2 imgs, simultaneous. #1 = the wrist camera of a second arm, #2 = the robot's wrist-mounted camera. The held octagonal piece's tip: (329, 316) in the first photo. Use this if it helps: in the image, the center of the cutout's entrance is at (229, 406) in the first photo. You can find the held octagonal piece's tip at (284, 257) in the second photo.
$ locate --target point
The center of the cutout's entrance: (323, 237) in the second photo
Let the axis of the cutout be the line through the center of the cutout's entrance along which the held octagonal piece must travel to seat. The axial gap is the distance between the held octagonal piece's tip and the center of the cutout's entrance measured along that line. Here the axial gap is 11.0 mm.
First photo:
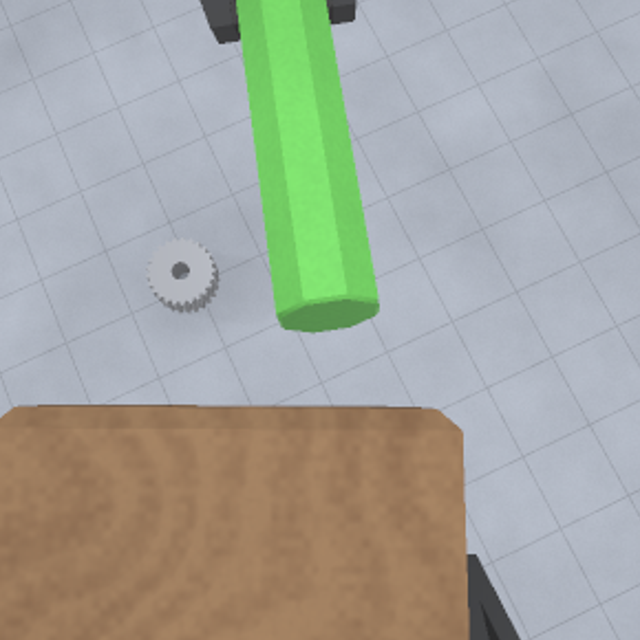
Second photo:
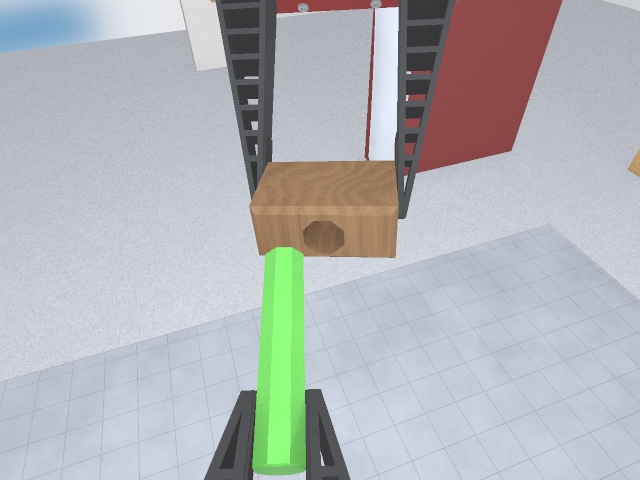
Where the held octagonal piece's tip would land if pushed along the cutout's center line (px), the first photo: (329, 406)
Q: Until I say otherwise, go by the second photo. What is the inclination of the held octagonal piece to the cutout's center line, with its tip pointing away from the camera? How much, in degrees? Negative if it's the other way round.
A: -11
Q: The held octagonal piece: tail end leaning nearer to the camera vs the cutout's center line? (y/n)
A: No
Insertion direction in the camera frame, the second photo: [0.11, -0.61, 0.78]
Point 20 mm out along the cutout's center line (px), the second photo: (317, 276)
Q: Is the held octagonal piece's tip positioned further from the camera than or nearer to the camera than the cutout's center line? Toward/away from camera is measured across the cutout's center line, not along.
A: Further
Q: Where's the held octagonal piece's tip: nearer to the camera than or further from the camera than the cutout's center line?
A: Further
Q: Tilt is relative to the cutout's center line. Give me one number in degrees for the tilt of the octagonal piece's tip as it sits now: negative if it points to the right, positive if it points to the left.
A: +10°
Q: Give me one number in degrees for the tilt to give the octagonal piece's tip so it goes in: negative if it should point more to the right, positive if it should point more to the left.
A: -10°
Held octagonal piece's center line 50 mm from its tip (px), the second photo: (280, 414)
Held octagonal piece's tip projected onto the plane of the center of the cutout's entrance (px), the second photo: (289, 237)
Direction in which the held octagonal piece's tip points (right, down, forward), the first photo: [0.12, 0.91, -0.40]
